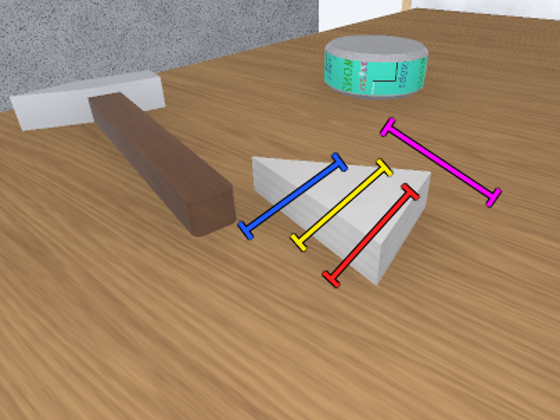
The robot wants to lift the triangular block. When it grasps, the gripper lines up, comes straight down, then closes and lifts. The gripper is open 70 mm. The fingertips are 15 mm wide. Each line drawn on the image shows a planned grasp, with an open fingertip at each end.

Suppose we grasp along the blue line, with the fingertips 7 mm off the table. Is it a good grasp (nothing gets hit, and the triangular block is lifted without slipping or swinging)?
Yes.
